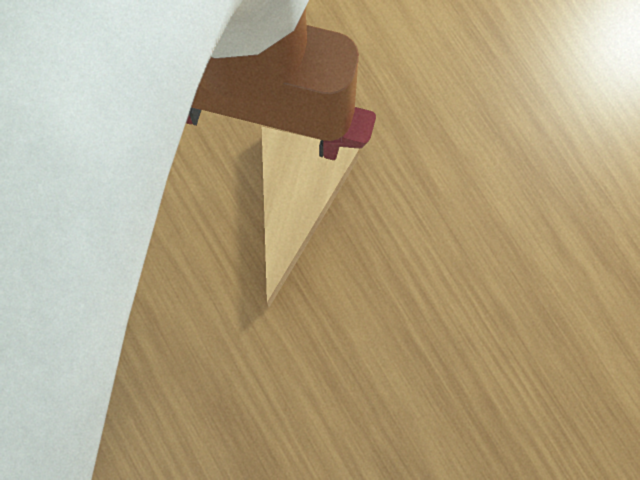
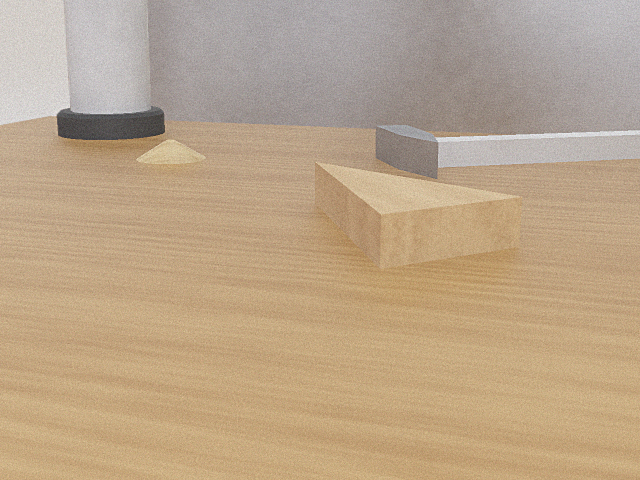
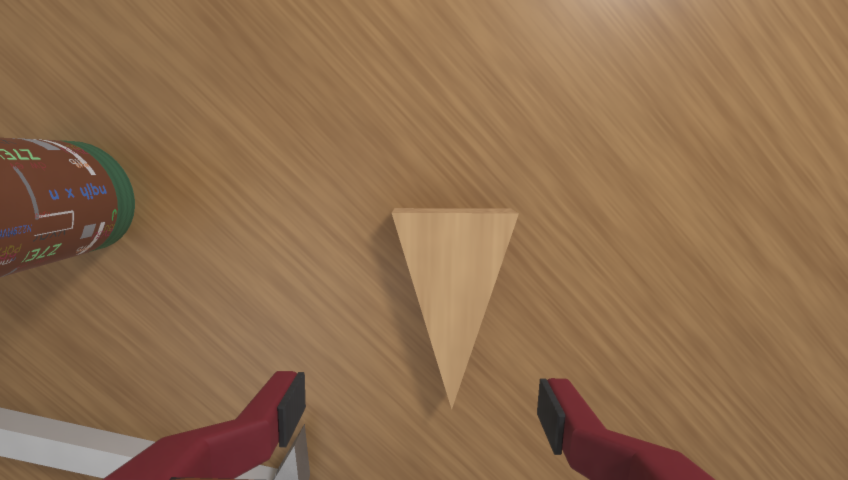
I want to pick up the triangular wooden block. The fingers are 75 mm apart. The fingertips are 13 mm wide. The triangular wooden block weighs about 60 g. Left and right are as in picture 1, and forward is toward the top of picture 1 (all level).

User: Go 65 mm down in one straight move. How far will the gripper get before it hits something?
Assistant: All the way
